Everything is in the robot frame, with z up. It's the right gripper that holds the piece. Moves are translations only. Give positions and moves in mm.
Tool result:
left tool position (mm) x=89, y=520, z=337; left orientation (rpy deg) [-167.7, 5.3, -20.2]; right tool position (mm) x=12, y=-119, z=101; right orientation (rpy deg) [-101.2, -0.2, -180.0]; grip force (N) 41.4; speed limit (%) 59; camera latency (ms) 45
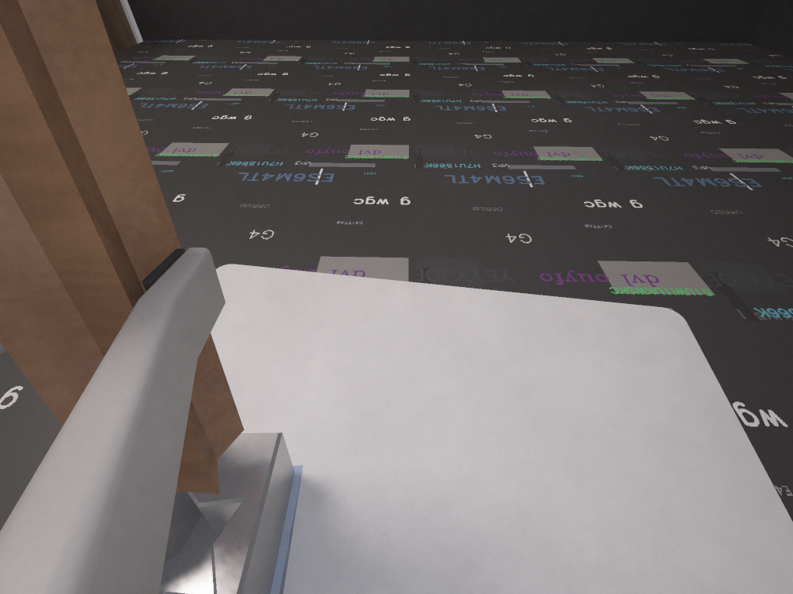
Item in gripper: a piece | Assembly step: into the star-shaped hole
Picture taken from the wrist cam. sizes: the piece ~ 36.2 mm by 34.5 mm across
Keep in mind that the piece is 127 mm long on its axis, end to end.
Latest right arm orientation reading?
[-101.2, -0.2, -180.0]
